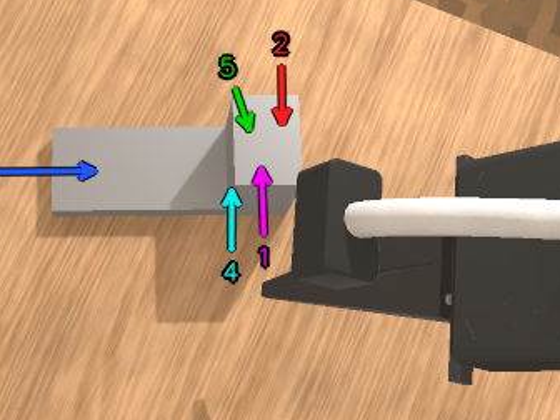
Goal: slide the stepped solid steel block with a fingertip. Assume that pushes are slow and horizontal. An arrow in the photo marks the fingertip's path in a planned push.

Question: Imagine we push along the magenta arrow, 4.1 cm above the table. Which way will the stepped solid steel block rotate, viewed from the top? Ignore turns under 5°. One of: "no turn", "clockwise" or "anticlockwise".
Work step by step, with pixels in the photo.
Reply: The push goes from (263, 234) to (261, 169).
In the photo, it goes mostly up.
The center of mass is at (213, 163). Projected to the push's height, it's at (215, 152).
The push's line passes right of the center of mass.
Pushing up, right of the center of mass, turns it counterclockwise.
Answer: anticlockwise
